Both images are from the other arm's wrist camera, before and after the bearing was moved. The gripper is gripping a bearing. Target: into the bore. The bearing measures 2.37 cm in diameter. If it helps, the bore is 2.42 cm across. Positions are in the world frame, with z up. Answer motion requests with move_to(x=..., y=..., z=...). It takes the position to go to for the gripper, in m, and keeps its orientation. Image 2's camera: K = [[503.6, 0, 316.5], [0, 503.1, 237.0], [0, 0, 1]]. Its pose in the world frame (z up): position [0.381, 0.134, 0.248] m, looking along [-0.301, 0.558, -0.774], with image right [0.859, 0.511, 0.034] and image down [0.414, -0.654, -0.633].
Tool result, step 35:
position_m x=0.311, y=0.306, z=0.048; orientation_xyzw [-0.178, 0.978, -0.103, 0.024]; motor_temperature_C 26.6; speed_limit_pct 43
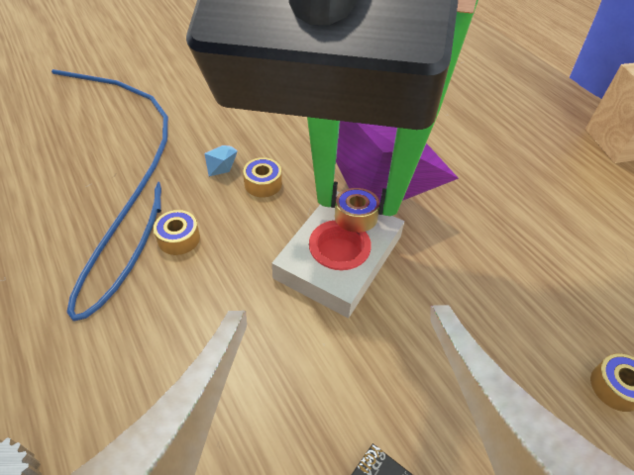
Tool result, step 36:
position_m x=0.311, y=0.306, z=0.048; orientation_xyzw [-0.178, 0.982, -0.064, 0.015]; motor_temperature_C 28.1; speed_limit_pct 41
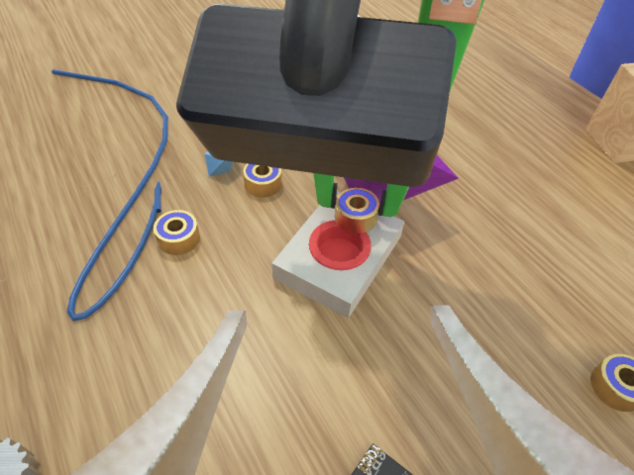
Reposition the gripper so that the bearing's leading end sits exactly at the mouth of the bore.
move_to(x=0.311, y=0.288, z=0.045)
